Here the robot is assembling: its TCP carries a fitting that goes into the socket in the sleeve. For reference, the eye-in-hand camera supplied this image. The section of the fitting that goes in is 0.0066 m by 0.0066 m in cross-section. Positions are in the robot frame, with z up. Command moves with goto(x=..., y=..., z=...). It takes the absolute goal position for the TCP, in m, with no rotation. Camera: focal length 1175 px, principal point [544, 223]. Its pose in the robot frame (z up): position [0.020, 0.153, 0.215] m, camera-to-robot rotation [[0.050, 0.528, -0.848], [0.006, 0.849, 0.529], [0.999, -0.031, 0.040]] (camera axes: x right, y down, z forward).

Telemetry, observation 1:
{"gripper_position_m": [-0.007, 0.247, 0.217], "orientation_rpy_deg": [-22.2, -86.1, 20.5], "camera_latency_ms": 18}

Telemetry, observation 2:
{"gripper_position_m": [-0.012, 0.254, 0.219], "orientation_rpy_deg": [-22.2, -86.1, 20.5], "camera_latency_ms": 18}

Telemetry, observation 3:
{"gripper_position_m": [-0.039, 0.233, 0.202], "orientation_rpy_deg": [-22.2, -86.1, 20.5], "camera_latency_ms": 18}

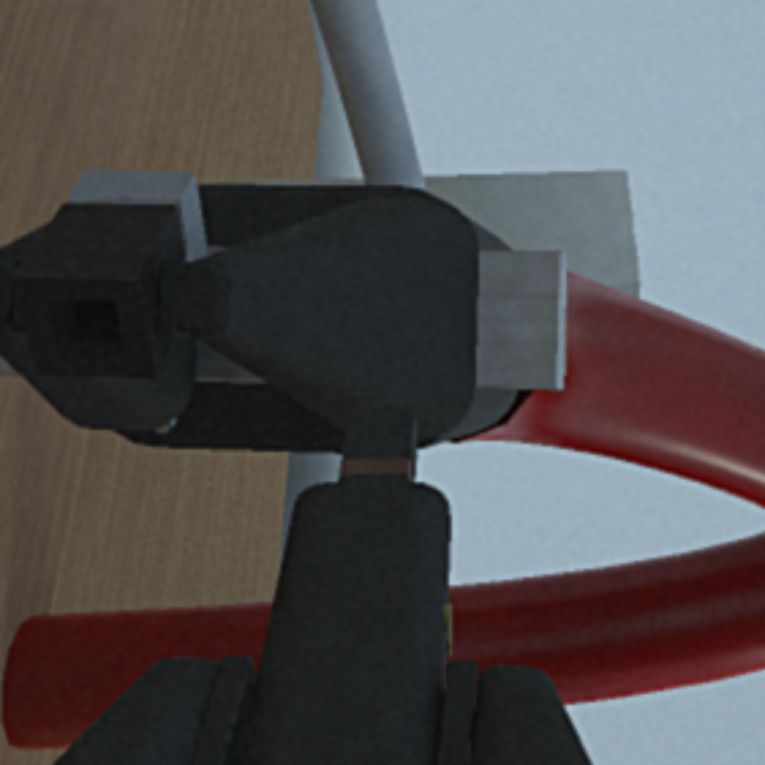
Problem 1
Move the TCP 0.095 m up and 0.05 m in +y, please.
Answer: goto(x=-0.039, y=0.283, z=0.297)
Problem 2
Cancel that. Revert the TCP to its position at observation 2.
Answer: goto(x=-0.012, y=0.254, z=0.219)
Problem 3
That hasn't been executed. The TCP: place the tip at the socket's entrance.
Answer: goto(x=-0.049, y=0.226, z=0.170)
